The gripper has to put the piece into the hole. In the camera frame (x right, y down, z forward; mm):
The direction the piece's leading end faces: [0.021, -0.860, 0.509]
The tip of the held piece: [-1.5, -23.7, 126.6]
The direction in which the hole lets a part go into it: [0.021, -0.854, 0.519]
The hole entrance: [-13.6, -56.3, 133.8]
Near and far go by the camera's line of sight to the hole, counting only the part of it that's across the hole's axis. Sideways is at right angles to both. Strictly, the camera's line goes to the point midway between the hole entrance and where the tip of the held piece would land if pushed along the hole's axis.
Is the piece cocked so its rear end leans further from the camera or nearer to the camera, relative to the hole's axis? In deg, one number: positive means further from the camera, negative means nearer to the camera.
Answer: 1
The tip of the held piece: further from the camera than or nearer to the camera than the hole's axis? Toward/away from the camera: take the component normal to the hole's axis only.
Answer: further
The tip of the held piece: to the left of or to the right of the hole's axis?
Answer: right
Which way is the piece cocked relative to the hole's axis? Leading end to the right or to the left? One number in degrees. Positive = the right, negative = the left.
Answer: 0
